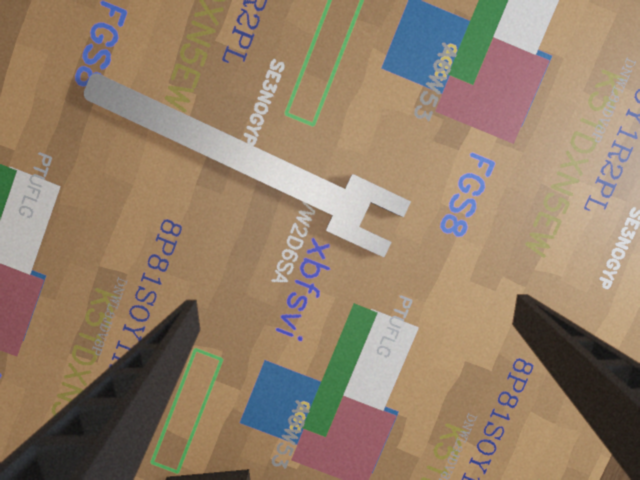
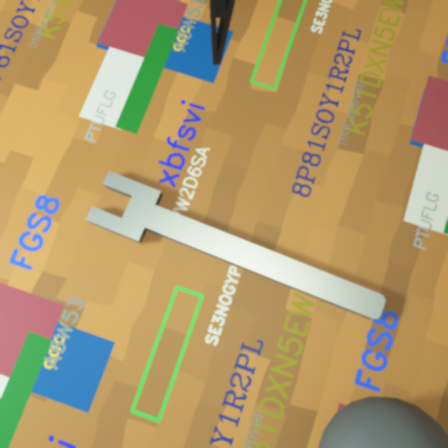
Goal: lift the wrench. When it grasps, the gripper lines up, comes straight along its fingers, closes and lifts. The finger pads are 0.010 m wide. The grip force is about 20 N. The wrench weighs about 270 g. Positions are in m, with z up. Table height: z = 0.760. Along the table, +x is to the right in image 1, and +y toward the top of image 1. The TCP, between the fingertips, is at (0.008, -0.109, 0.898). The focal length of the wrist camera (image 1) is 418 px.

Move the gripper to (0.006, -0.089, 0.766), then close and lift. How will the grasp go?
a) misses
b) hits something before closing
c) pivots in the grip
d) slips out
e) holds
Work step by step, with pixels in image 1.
Open fingertips: (260, 223) and (409, 220)
Their height above the table: 0.006 m
Way in: clear.
The fingers overlap it by 0.004 m from their tips.
Width at the pads: 0.033 m
Once gripped, the pads press on it about 15° from head-on.
Weight: about 270 g
Center of mass: (260, 165)
The pads can hold that.
Answer: e

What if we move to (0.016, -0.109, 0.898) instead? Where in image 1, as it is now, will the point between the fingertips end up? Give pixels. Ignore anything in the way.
(385, 312)

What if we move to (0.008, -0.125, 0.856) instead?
(346, 325)

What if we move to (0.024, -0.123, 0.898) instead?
(413, 361)

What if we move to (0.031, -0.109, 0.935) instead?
(497, 362)

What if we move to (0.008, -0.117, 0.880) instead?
(352, 321)

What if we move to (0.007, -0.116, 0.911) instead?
(357, 354)
